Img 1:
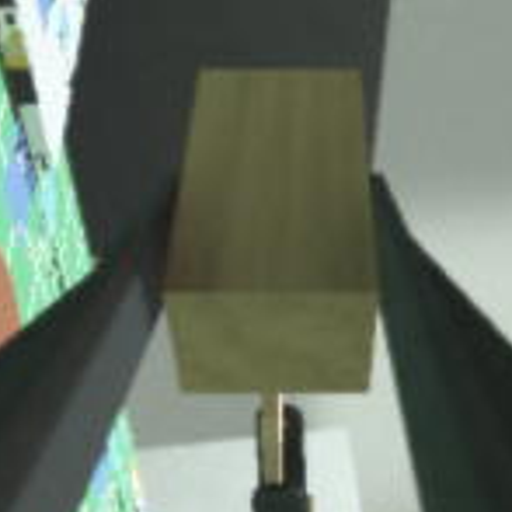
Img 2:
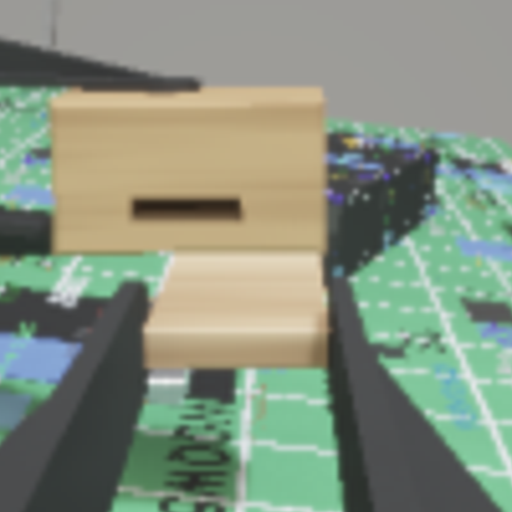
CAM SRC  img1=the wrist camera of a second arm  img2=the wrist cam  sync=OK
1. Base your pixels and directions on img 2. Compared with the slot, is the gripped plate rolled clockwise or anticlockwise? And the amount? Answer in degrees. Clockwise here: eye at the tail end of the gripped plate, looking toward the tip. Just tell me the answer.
0°

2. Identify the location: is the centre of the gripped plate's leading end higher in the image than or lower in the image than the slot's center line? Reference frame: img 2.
higher

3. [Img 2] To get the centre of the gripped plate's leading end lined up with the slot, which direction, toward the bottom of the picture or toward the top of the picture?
down
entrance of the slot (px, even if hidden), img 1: (246, 272)
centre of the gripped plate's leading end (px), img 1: (270, 379)
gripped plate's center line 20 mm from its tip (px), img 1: (272, 423)
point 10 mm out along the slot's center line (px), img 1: (249, 307)
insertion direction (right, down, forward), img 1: [0.00, -0.76, -0.65]
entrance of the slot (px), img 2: (186, 210)
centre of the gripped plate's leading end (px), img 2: (247, 267)
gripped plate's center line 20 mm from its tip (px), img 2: (242, 306)
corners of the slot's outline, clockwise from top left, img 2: (130, 197), (241, 196), (242, 223), (130, 223)
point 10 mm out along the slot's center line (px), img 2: (181, 221)
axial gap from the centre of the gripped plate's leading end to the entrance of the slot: 54 mm
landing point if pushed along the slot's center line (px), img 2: (255, 197)
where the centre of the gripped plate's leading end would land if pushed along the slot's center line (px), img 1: (262, 219)
